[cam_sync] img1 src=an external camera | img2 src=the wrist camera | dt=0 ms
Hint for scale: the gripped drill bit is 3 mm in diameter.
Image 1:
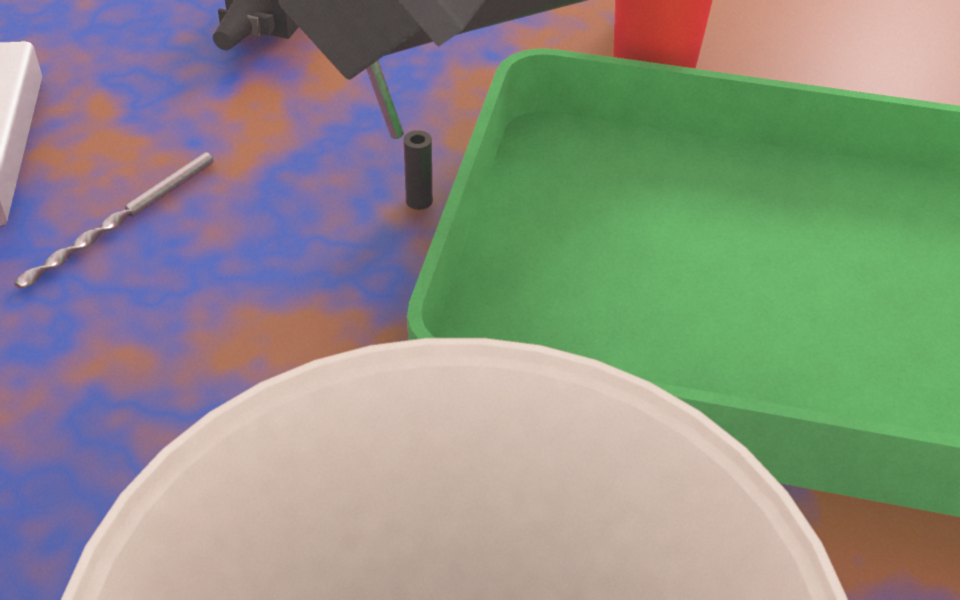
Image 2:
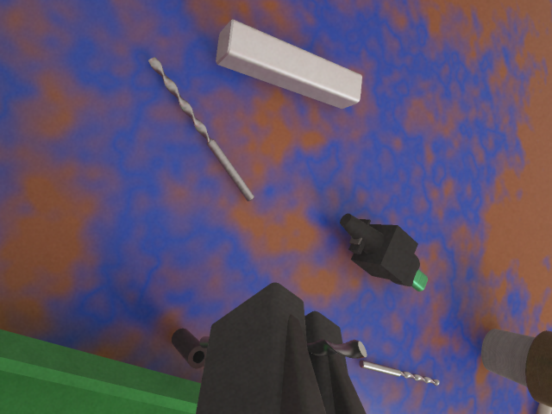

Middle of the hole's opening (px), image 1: (417, 139)
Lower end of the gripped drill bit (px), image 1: (397, 136)
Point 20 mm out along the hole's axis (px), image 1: (415, 60)
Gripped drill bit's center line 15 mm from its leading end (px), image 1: (376, 75)
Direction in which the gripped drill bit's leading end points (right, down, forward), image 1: [0.26, 0.76, 0.60]
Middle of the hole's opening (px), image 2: (198, 357)
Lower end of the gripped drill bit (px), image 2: (204, 342)
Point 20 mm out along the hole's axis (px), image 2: (227, 387)
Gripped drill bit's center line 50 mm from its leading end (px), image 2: (344, 348)
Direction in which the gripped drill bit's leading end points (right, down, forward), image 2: [-0.64, 0.25, 0.73]
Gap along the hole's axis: 0.5 mm
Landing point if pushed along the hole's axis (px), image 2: (203, 341)
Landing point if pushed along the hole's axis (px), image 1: (397, 137)
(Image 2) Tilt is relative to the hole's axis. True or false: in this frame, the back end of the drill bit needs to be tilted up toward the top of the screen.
False
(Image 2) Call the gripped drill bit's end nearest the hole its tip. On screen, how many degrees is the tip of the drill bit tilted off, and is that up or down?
14°, down
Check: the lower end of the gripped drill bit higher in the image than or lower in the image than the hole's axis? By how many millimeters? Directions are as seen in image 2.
Higher, 4.1 mm
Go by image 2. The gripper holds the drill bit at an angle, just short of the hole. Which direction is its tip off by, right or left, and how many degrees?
Left, 10 degrees
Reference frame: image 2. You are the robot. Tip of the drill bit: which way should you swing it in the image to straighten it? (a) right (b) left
a
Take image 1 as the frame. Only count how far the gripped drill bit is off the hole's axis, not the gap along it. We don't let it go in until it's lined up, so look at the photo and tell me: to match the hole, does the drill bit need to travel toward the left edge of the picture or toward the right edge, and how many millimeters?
Toward the right edge, 4.2 mm
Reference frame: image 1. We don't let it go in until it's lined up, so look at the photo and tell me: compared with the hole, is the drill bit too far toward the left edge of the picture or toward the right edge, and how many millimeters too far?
Toward the left edge, 4.2 mm
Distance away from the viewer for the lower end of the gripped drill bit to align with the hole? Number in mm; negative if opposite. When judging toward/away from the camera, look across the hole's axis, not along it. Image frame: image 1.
-0.6
